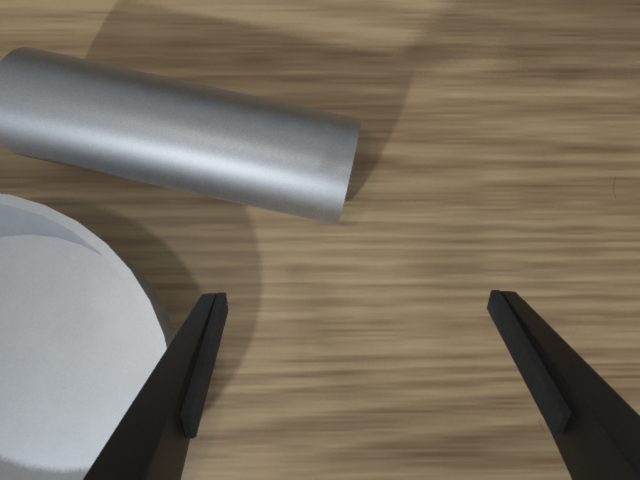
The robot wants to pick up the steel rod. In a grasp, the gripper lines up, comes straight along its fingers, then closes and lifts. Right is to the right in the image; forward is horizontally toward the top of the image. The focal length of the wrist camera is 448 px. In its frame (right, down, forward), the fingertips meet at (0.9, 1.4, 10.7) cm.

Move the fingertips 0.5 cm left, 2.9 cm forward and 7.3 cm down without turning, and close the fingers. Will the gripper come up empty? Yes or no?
Yes

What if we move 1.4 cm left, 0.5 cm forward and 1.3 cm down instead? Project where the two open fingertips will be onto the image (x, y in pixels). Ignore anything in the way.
(186, 280) and (417, 278)

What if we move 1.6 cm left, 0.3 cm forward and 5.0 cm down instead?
(209, 283) and (386, 282)

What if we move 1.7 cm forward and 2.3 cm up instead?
(205, 217) and (531, 215)

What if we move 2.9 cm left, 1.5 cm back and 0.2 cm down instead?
(107, 366) and (368, 363)
